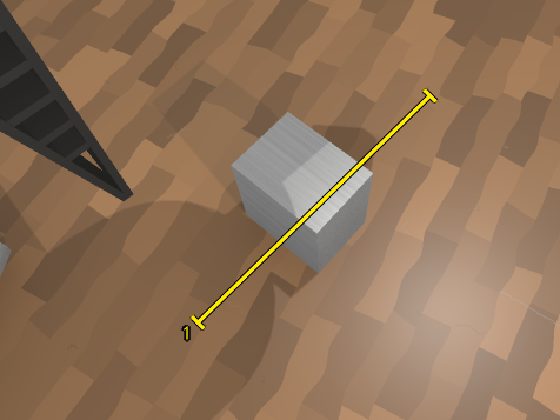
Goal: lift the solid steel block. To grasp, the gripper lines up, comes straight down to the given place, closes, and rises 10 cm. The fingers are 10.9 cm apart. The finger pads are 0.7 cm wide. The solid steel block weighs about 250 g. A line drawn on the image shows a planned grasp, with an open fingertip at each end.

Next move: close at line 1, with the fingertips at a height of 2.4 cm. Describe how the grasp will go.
It's held firmly, and lifts cleanly.
